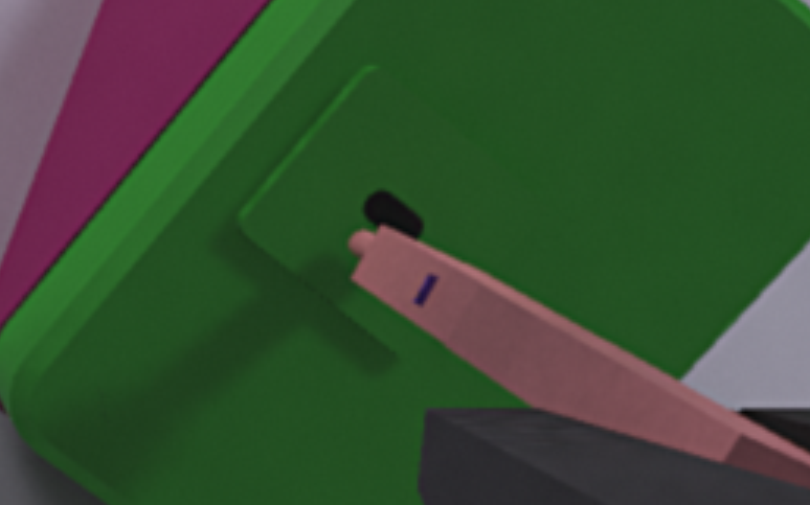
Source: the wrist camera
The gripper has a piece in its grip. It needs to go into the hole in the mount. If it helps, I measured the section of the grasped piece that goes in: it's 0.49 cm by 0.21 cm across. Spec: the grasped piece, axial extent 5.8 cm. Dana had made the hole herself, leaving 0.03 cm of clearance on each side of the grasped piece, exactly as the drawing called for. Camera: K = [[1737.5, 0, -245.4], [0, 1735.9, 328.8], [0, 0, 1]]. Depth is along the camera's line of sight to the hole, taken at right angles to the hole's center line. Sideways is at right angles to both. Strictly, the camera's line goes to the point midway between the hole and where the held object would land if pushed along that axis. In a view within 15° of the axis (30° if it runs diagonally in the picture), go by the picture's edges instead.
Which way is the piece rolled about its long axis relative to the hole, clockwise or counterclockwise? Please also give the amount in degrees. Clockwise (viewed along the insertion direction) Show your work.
Across its tip, its midline runs from (370,262) to (383,239)
Matched to the hole, that would run from (368,261) to (386,240)
So it's rolled about 13° counterclockwise
Final answer: counterclockwise, 13°
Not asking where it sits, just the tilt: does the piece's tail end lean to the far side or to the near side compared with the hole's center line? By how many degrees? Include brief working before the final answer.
Tip at (377,250)
30 mm back along its center line: (544,354)
If it were straight, that would be at (558,366)
The difference has a component of 18.8 px to the near side
At about 14.71 px/mm, that's 18.8 / 14.71 = 1.3 mm
Its tail end leans asin(1.3 / 30) = 2° that way, so its tip points to the far side
Final answer: near side, 2°
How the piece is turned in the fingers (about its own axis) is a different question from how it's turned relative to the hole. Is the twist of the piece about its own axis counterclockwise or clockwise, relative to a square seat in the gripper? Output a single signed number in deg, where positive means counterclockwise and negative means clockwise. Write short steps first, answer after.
Across its tip, its midline runs from (370,262) to (383,239)
Square in the fingers, that would run from (375,263) to (378,237)
So it's rolled about 24° clockwise
Final answer: -24
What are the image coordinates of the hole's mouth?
(393,217)
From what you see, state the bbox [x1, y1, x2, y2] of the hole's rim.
[362, 190, 423, 245]
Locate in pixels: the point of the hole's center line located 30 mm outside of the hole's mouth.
(577,323)
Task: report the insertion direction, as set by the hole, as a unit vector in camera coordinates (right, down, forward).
[-0.03, -0.28, 0.96]
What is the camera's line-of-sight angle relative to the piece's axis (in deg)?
23°
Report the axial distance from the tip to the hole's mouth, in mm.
1.5 mm
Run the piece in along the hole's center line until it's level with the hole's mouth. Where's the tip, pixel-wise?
(370,246)
